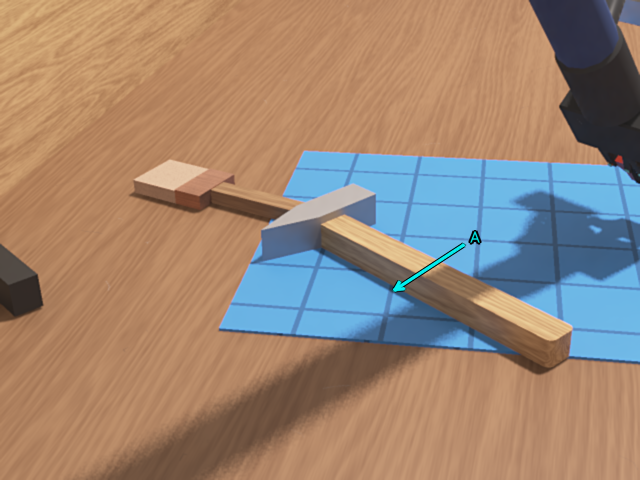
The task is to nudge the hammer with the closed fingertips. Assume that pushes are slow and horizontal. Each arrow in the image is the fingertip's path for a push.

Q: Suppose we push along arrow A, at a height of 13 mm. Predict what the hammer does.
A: It slides, and turns clockwise by about 35° (seen from above).
